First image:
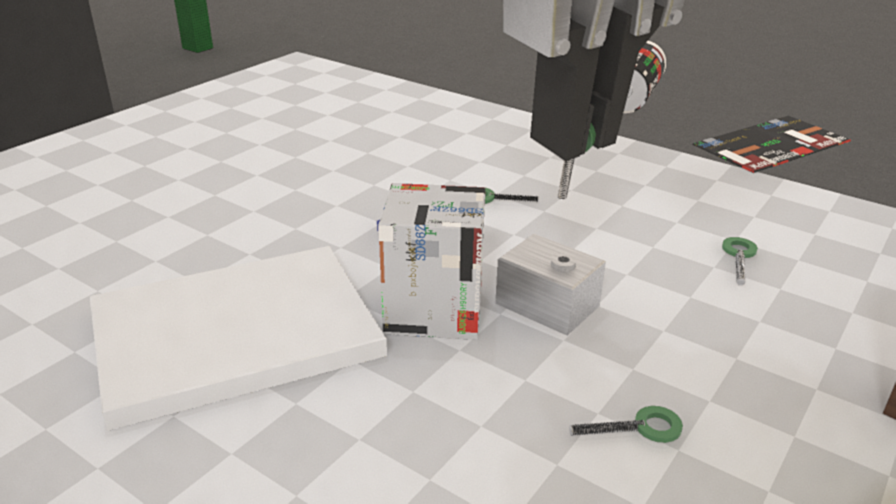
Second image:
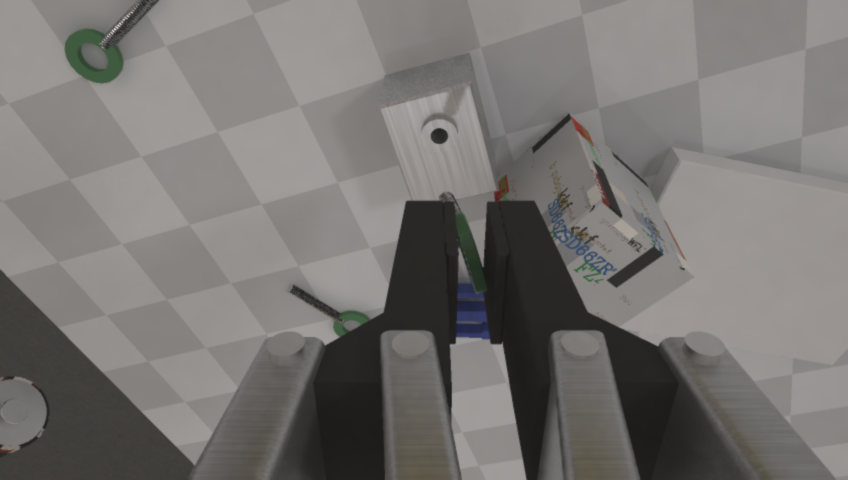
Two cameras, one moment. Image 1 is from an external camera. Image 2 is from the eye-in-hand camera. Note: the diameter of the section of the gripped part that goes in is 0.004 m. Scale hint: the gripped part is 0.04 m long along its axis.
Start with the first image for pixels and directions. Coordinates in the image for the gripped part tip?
(562, 196)
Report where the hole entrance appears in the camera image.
(563, 259)
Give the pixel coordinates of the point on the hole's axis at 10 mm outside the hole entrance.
(566, 238)
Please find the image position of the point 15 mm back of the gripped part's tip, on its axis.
(567, 167)
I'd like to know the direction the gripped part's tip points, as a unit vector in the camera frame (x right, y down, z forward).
[-0.03, 0.67, 0.74]
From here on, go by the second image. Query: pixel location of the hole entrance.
(439, 136)
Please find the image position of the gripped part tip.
(446, 198)
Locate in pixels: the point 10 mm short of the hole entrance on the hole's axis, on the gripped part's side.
(438, 153)
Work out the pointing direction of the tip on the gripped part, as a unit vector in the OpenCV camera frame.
[-0.11, -0.39, 0.91]
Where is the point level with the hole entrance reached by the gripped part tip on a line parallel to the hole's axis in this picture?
(446, 143)
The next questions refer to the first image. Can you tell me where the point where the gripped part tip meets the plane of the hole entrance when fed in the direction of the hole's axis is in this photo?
(555, 258)
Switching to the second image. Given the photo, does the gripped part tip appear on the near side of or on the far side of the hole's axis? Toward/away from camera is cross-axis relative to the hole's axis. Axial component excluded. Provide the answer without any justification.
far side
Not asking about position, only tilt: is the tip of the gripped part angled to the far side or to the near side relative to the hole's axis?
far side
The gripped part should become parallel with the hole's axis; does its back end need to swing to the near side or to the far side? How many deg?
far side, 13°
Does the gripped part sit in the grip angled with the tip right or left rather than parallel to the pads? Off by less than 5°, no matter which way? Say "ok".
left
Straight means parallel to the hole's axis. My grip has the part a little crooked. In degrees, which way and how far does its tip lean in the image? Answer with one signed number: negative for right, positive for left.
8°
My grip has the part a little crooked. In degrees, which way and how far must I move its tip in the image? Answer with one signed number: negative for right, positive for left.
-8°
